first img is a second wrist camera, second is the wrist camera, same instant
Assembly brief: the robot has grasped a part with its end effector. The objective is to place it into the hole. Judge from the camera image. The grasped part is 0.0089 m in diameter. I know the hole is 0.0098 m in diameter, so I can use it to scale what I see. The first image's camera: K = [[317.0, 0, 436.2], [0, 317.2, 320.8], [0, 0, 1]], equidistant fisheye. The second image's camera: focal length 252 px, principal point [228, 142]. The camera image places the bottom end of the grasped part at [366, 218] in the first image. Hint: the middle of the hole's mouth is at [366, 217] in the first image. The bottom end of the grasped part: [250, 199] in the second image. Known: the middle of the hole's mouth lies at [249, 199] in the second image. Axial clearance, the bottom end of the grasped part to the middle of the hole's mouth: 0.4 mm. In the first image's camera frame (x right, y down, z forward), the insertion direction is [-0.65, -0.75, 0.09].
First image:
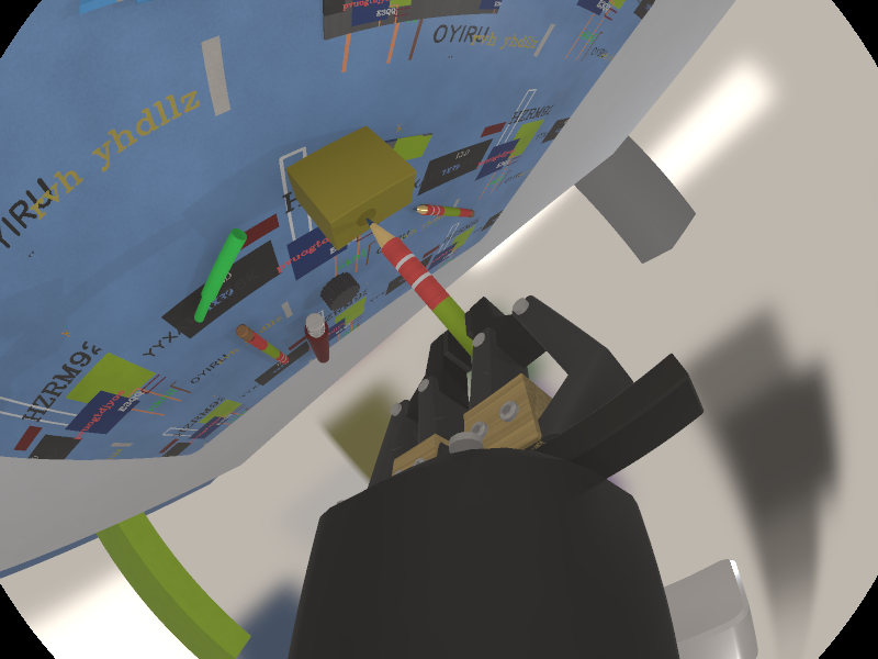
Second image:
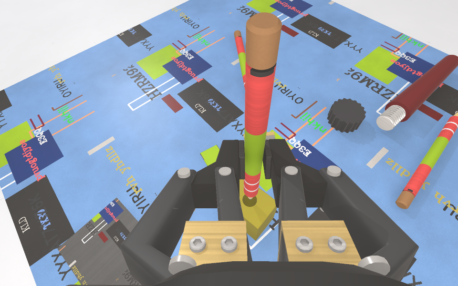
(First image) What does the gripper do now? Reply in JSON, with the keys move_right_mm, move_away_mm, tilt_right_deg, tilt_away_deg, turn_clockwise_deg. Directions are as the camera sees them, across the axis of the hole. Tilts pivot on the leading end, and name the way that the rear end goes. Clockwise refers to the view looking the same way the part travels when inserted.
{"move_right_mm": 0.3, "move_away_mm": -0.3, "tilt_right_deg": 0, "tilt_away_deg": 0, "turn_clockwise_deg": 0}
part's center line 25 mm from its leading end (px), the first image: [405, 262]
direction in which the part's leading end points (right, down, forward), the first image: [-0.65, -0.76, 0.08]
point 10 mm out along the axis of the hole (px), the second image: [250, 194]
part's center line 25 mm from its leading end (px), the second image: [251, 184]
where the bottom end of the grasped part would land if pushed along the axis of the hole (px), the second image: [250, 199]
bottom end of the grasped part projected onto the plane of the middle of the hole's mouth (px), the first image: [366, 218]
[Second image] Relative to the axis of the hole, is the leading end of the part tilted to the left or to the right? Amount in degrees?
left, 0.2°
